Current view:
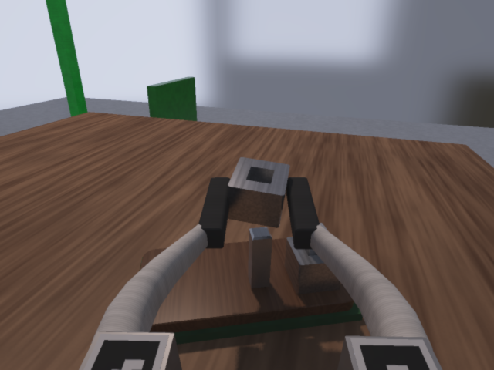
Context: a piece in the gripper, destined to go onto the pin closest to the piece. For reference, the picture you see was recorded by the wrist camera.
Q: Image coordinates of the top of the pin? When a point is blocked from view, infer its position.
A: x=260, y=231
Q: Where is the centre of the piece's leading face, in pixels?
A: x=257, y=207
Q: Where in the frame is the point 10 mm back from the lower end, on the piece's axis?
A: x=259, y=189
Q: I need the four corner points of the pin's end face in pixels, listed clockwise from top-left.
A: x=251, y=228, x=266, y=227, x=270, y=235, x=254, y=237
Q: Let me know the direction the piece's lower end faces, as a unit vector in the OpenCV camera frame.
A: [-0.05, 0.80, 0.60]
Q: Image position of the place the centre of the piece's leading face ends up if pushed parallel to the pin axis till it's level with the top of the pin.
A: x=256, y=230
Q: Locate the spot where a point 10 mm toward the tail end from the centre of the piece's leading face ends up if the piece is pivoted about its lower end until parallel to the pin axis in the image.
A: x=258, y=187
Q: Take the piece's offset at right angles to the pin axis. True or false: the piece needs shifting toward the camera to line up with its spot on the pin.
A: True
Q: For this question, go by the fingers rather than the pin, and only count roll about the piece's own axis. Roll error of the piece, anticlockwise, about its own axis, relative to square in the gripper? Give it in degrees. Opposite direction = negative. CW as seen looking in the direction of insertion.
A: -10.3
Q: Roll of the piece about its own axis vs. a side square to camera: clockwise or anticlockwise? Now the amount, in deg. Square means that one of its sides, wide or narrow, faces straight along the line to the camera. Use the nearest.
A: 6.8° clockwise
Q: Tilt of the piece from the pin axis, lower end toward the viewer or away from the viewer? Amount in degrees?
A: 12.1° away
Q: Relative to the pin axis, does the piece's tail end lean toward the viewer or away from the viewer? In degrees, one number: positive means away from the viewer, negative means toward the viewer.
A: -12.1
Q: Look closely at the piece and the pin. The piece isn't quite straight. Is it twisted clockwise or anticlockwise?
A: clockwise
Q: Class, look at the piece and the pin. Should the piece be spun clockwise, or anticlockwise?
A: anticlockwise
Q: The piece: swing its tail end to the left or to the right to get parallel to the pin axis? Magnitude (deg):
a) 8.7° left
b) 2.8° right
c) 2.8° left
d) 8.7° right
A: c
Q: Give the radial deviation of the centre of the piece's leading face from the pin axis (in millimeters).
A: 2.4
